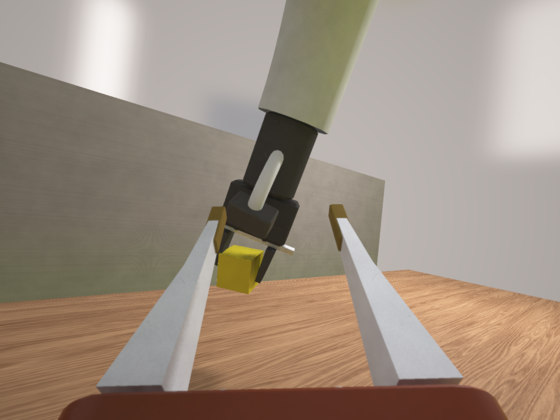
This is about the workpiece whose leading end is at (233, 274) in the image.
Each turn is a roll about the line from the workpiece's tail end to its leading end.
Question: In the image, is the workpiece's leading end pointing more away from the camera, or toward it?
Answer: Toward
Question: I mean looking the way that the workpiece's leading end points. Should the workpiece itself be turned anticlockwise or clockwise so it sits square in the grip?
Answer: Anticlockwise
